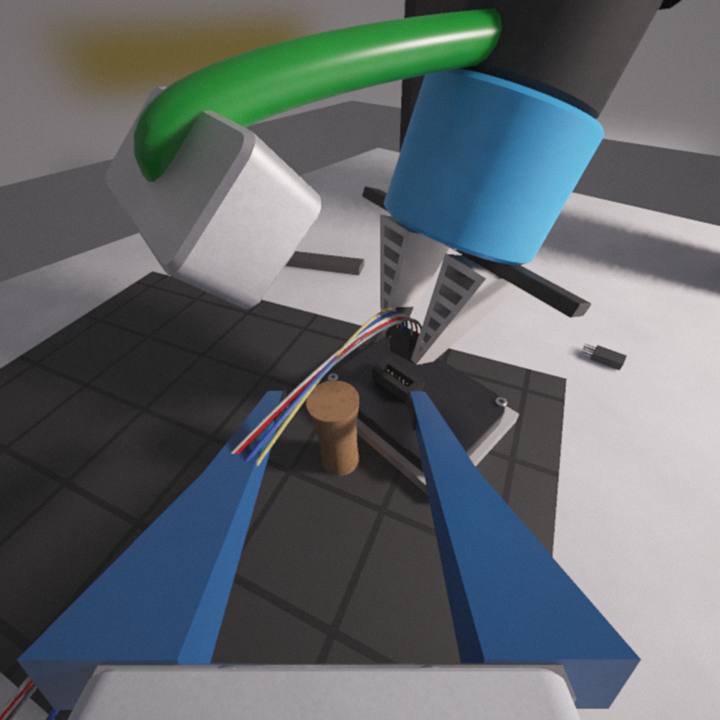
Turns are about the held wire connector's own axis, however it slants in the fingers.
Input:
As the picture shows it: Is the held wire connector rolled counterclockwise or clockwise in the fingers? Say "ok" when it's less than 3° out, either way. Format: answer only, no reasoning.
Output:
Counterclockwise
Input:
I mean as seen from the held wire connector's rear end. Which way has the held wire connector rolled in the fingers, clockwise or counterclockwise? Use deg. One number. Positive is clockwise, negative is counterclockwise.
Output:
-18.2
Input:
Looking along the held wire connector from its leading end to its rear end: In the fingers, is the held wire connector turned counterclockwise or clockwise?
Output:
Clockwise
